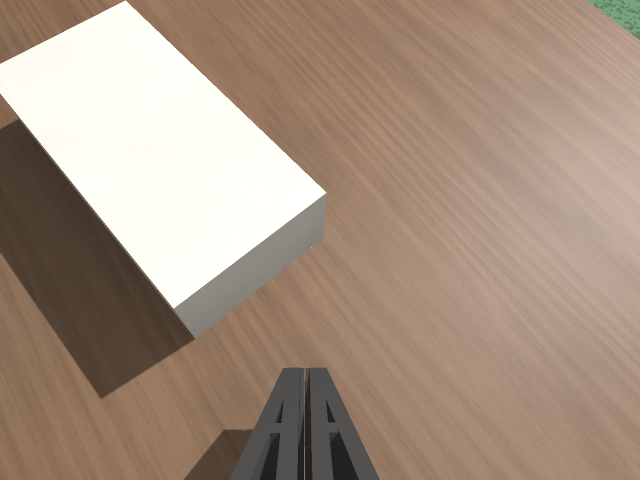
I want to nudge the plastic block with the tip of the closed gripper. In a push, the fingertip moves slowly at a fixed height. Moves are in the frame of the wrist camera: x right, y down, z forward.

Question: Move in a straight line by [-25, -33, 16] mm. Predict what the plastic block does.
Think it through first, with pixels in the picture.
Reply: The push goes from [304, 393] to [214, 254].
In the picture, it goes mostly up.
The center of mass is at [157, 157].
The push's line passes through the center of mass.
Pushing up, through the center of mass, slides it with almost no turn.
Answer: It slides along with almost no turn.

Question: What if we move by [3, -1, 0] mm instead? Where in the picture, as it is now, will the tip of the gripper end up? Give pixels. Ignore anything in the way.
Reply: [316, 390]
